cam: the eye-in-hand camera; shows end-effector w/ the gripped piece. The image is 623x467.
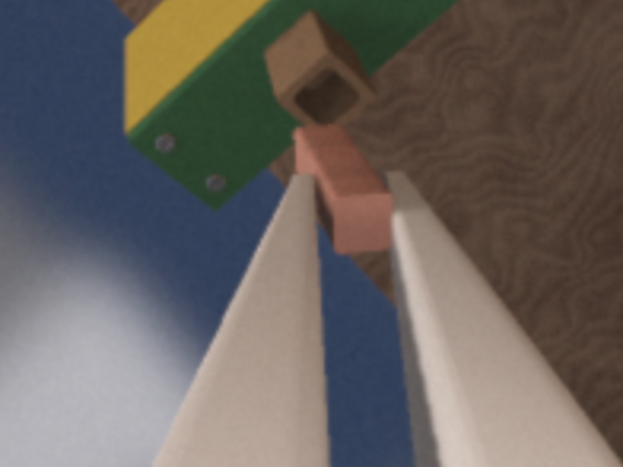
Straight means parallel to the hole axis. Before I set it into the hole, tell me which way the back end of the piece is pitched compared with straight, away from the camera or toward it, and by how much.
Toward the camera by 13°
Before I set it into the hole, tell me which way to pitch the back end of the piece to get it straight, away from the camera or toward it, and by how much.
Away from the camera by 13°
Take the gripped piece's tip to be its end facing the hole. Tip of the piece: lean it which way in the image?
Right
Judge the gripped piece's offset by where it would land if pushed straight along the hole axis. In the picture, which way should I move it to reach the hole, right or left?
right
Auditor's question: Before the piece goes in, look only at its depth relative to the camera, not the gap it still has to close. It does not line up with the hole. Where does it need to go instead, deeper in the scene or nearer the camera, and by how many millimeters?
Nearer the camera, 1.2 mm
